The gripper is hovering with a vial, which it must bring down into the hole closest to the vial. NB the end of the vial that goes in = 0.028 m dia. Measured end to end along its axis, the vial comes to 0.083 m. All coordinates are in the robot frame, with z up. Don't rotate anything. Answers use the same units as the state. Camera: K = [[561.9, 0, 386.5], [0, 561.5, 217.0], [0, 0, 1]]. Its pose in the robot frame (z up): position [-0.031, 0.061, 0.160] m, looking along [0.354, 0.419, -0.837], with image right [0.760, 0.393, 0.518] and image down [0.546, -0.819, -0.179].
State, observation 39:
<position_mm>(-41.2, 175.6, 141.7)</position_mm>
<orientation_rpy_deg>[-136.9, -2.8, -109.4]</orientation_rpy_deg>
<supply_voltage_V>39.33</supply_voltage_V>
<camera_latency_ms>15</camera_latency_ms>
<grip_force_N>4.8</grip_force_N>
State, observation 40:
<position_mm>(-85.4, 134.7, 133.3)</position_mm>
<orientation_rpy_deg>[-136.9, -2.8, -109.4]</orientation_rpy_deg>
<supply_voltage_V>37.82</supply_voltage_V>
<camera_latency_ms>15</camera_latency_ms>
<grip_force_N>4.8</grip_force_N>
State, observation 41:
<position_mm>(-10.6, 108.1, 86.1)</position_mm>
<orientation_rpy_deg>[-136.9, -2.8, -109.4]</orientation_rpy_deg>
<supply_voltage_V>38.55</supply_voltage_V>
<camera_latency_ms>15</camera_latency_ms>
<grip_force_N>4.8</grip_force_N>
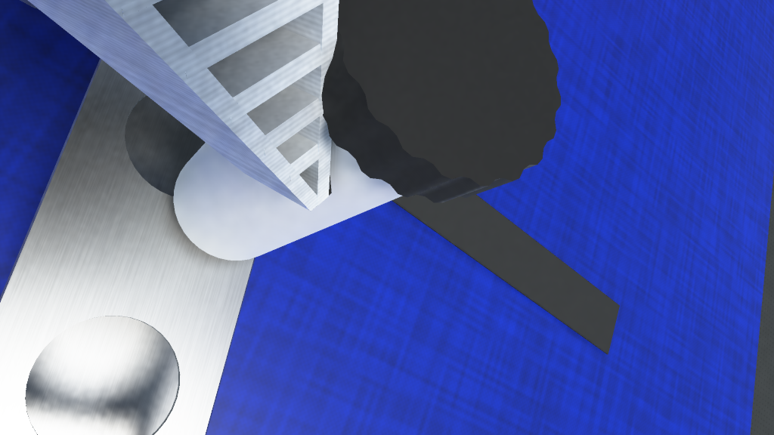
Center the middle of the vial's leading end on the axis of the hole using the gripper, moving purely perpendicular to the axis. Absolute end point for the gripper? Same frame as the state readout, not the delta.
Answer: (-26.5, 116.8, 86.1)
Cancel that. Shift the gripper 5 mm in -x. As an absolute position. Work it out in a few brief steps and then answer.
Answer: Now at (-10.6, 108.1, 86.1)
Move by (-5.0, 0.0, 0.0)
x: -10.6 - 5.0 = -15.6
y: 108.1 + 0.0 = 108.1
z: 86.1 + 0.0 = 86.1
Answer: (-15.6, 108.1, 86.1)
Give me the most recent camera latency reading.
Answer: 15 ms
